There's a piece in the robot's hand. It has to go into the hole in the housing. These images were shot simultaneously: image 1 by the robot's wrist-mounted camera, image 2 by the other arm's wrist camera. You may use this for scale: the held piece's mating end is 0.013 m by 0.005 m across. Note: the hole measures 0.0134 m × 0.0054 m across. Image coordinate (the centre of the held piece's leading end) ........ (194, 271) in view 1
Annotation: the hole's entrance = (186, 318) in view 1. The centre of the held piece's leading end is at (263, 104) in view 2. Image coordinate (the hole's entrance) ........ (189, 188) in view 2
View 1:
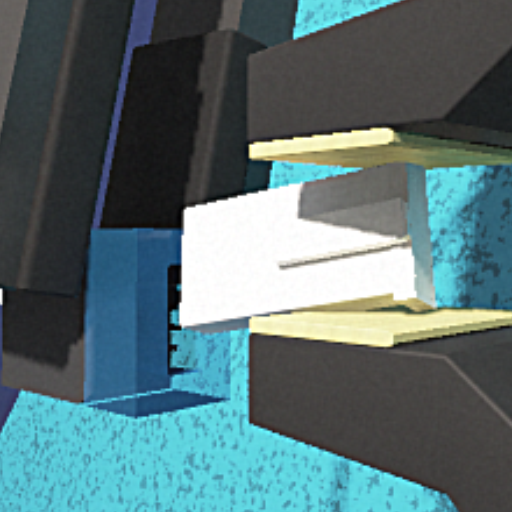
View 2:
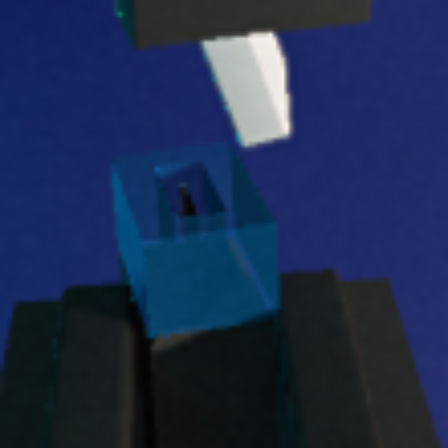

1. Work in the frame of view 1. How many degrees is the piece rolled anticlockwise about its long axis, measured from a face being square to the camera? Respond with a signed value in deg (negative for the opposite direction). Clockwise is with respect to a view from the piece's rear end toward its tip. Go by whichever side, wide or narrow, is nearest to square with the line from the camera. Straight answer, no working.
-20

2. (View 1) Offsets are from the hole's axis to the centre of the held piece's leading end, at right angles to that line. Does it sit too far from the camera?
No.

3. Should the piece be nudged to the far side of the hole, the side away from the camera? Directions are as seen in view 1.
Yes

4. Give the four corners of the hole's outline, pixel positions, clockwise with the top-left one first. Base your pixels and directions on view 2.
(153, 166), (201, 160), (226, 210), (175, 217)

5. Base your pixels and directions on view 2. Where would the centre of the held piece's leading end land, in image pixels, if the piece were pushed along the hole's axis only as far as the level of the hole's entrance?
(267, 203)

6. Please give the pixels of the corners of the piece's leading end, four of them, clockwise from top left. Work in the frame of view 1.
(182, 208), (209, 221), (207, 335), (178, 327)

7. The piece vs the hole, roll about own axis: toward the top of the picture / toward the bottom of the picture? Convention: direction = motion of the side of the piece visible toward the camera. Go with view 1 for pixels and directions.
up

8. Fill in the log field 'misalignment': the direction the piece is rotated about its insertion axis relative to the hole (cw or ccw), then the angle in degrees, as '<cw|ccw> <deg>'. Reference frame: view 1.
cw 14

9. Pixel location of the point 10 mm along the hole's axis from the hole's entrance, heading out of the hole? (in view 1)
(239, 323)

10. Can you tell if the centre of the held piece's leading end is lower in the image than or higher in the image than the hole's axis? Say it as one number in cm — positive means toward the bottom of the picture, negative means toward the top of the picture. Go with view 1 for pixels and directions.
-0.54

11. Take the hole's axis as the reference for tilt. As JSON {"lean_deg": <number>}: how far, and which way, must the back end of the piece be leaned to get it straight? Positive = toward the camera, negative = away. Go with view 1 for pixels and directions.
{"lean_deg": 17}

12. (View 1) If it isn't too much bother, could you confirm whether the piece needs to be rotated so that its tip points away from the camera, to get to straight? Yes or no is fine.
Yes

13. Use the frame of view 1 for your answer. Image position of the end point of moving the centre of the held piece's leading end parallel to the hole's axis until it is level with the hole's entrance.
(135, 269)

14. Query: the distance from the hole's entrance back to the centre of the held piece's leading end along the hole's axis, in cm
1.12

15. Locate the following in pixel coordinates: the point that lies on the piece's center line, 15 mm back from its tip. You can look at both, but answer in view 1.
(318, 248)

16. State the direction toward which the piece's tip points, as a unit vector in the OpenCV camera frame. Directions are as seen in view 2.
[0.37, 0.72, 0.59]

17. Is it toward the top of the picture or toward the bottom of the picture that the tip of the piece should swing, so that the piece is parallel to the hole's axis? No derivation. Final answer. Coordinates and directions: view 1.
up

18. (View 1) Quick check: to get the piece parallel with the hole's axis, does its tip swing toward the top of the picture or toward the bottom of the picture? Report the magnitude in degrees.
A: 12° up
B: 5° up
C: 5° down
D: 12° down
A

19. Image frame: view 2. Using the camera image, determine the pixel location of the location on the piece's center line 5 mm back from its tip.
(248, 66)

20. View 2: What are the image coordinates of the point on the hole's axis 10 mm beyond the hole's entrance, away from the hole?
(183, 102)

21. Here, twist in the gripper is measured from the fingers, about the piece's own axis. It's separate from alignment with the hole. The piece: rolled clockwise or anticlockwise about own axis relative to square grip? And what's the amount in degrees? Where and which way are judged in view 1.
16° clockwise

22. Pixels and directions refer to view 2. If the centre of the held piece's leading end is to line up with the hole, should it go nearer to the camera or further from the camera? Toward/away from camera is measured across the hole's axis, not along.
further

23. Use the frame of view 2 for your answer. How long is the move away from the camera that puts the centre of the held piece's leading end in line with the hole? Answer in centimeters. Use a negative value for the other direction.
+0.47
